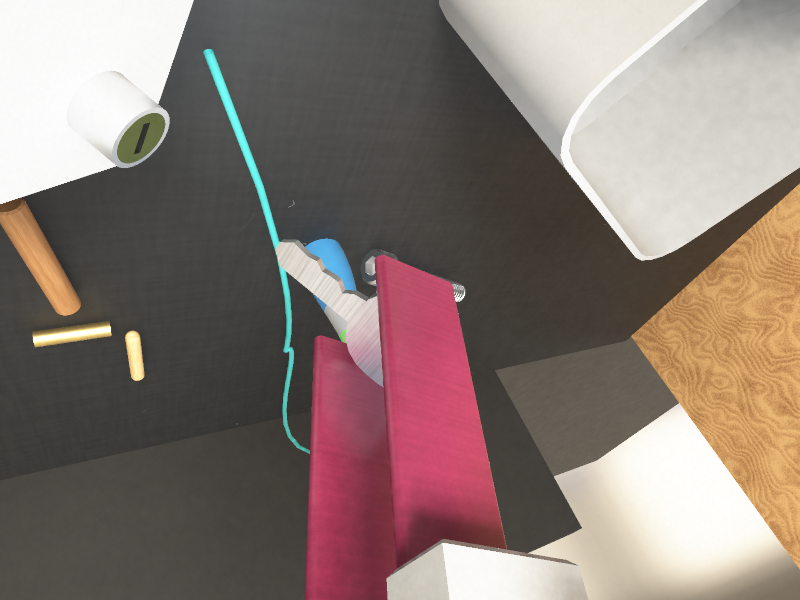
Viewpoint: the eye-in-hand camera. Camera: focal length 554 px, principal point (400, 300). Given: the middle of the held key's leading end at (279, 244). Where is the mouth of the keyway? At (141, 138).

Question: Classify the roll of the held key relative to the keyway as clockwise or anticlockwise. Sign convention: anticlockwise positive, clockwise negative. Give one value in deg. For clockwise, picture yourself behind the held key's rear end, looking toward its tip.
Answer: 0
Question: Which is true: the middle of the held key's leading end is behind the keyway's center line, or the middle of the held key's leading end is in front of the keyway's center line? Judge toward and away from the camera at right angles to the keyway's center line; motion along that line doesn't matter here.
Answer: in front
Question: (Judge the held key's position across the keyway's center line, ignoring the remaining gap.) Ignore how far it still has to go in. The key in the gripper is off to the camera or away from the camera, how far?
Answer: To the camera, 1.2 mm.
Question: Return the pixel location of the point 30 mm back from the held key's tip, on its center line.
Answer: (375, 323)
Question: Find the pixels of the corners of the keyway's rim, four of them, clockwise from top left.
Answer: (143, 123), (150, 122), (140, 152), (133, 154)
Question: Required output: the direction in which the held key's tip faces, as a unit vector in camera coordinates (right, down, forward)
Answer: [-0.77, -0.64, -0.02]
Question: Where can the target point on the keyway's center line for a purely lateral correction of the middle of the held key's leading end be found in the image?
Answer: (276, 249)
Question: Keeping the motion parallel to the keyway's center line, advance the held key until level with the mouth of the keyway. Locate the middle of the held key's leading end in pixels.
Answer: (144, 132)
